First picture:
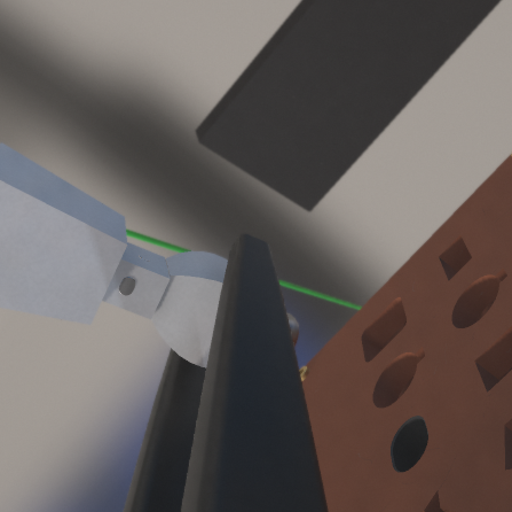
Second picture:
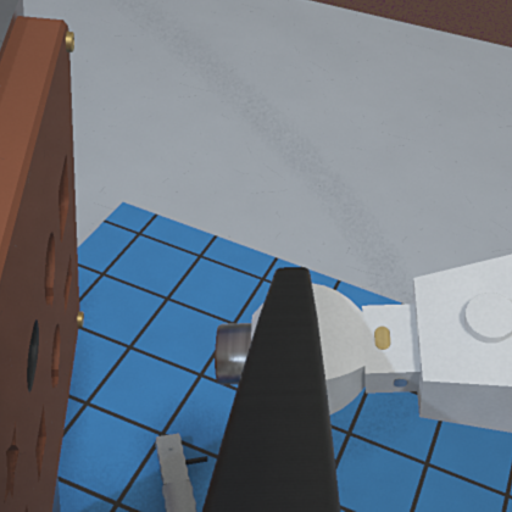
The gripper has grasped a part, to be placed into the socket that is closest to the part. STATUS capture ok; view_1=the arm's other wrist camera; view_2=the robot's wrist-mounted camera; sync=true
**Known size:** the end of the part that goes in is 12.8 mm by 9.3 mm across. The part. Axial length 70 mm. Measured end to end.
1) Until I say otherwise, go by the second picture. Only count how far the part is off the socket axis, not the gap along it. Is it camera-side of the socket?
No.
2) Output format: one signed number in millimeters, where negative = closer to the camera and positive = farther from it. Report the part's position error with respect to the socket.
3
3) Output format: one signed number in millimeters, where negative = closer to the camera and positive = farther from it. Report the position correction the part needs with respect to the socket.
-3
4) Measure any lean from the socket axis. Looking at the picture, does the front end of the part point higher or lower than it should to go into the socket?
lower
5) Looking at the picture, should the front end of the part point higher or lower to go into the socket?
higher
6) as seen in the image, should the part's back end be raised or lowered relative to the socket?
it should be lowered.
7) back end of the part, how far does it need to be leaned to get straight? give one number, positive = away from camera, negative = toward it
+13°
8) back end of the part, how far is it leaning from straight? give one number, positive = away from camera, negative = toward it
-13°
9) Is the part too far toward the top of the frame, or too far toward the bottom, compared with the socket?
Too far toward the top
